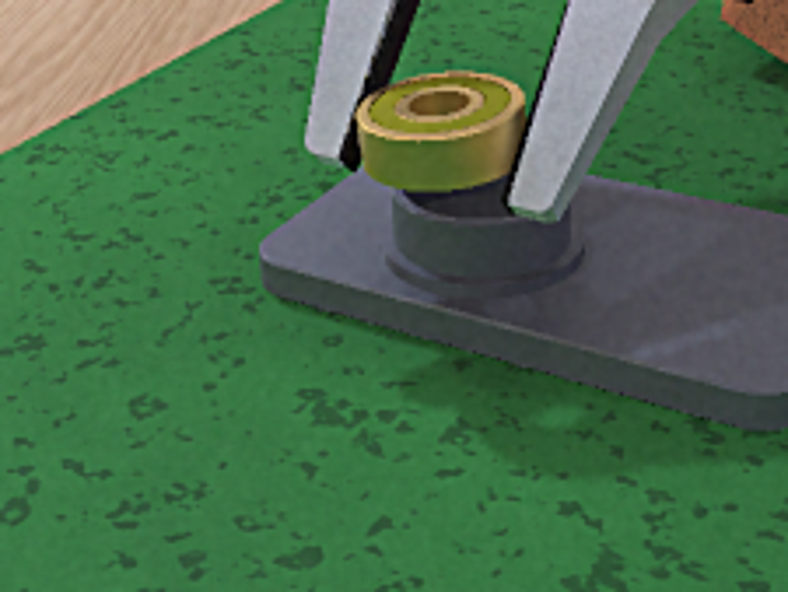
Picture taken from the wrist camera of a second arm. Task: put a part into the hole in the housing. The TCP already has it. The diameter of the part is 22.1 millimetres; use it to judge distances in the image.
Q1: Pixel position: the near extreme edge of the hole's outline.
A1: [482, 219]
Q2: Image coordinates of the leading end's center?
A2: [445, 153]
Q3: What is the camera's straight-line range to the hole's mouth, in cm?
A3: 22.1 cm
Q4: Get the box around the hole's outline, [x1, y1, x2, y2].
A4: [401, 150, 560, 219]
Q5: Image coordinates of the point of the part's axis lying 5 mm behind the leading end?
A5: [441, 119]
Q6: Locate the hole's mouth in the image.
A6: [480, 183]
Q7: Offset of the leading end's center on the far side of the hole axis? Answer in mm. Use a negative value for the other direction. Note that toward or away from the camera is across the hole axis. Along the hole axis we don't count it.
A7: -16.6
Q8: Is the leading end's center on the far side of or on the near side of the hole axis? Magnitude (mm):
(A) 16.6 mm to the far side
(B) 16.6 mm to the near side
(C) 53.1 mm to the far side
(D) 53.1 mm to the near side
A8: B
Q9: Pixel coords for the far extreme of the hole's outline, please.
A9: [478, 150]
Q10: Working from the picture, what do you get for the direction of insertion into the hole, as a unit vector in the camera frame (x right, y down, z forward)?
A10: [0.06, 0.95, 0.30]
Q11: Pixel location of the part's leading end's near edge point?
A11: [445, 190]
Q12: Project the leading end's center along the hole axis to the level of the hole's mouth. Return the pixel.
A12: [448, 237]
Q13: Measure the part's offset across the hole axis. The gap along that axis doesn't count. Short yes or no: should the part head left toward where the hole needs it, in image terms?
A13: No
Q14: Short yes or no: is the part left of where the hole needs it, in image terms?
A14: Yes
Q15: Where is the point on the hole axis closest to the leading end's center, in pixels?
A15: [478, 104]
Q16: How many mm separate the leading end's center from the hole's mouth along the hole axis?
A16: 12.3 mm
